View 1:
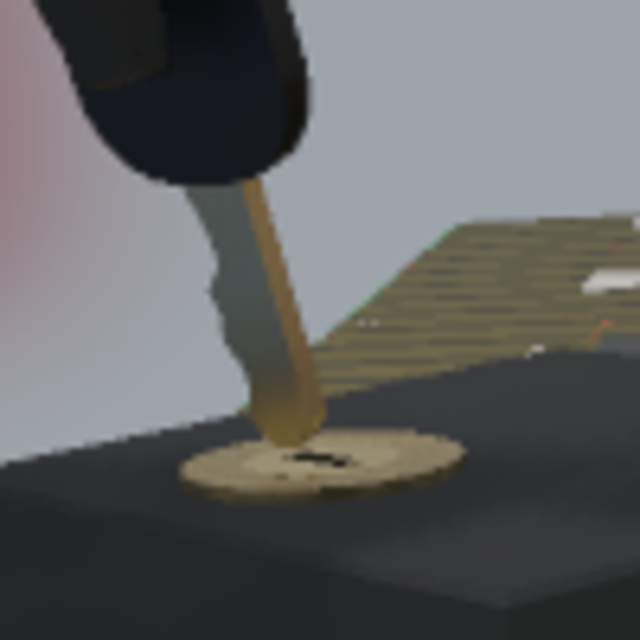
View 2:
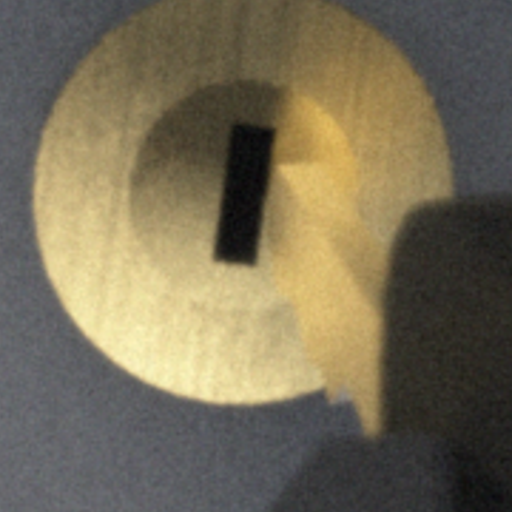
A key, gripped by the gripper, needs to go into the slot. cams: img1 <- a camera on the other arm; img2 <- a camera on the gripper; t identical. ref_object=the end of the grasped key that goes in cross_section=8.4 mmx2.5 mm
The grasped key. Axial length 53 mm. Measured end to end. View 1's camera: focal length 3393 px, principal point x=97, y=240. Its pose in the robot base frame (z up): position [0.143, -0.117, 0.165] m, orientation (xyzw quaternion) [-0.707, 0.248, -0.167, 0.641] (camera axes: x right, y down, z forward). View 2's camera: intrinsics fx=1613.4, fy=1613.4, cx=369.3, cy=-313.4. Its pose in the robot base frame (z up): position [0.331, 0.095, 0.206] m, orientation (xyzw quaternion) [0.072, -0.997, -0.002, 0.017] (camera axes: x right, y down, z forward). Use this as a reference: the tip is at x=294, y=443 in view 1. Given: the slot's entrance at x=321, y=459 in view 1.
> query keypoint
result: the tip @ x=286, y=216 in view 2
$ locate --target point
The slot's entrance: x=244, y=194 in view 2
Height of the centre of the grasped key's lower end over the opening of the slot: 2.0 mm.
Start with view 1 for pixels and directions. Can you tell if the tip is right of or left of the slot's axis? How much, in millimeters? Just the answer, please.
Left, 2.4 mm
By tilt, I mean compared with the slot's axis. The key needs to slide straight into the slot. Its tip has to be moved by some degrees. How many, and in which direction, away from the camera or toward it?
9 degrees, toward the camera.
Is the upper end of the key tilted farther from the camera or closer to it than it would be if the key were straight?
closer
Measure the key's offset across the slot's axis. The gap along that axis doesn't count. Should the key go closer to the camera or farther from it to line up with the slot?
Farther
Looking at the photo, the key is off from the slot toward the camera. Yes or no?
Yes
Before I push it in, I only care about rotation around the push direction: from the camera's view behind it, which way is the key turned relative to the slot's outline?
Counterclockwise
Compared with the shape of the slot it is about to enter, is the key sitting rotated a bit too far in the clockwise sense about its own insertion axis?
No
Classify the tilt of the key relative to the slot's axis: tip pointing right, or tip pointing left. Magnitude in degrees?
Right, 11°
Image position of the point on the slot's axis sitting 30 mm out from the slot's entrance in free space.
x=297, y=136
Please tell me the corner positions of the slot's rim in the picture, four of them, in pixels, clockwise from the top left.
x=280, y=457, x=304, y=451, x=364, y=462, x=339, y=467
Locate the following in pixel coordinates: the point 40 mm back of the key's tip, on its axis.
x=173, y=32
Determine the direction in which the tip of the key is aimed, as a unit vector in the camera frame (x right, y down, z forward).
[0.28, 0.93, 0.25]
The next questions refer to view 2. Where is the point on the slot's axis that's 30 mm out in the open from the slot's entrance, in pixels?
x=214, y=414
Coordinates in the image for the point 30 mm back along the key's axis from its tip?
x=442, y=463
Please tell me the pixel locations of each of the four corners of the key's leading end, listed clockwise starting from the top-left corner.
x=266, y=197, x=306, y=193, x=306, y=234, x=266, y=238
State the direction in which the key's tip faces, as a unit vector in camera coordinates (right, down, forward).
[-0.27, -0.04, 0.96]
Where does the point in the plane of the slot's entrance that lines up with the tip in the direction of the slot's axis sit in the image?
x=287, y=205
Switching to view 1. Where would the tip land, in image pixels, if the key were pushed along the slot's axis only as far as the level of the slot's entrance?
x=296, y=464
